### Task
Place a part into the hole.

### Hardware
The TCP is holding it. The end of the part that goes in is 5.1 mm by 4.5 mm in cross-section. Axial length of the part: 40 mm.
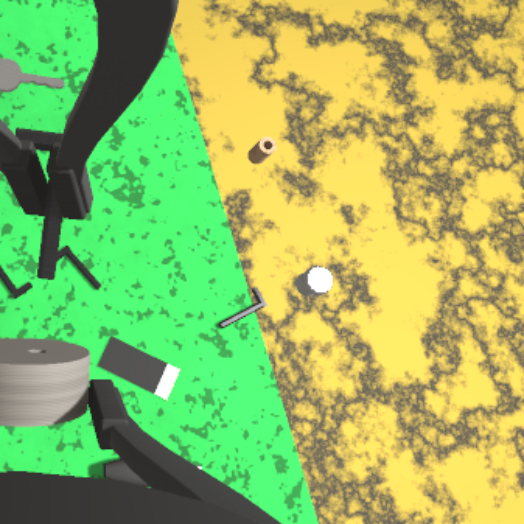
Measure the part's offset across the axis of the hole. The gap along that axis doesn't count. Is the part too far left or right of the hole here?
right

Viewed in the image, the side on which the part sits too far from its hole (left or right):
Right

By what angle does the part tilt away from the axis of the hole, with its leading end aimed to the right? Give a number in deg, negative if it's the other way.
-6

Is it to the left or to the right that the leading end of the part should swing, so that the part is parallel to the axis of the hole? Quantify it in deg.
Right, 6°

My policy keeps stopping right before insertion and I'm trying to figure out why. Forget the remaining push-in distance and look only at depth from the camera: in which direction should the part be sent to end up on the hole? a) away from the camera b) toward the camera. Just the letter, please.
b

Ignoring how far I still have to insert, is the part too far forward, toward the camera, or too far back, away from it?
It's too far back.

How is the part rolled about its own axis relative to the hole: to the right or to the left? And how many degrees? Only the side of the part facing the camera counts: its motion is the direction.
Hard to tell from this view: probably between 7° left and 33° right. A closer look or another angle would help.

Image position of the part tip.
(45, 278)

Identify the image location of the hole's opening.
(38, 351)

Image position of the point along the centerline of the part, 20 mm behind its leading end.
(54, 207)

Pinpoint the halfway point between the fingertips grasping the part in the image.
(57, 204)

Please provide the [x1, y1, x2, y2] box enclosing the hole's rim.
[28, 349, 47, 353]

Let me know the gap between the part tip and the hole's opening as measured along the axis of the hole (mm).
20.1 mm

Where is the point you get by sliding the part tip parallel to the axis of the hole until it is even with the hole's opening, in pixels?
(43, 347)

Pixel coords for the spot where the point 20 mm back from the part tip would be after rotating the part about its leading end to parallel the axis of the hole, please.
(47, 207)

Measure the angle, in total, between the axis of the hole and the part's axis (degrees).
6°
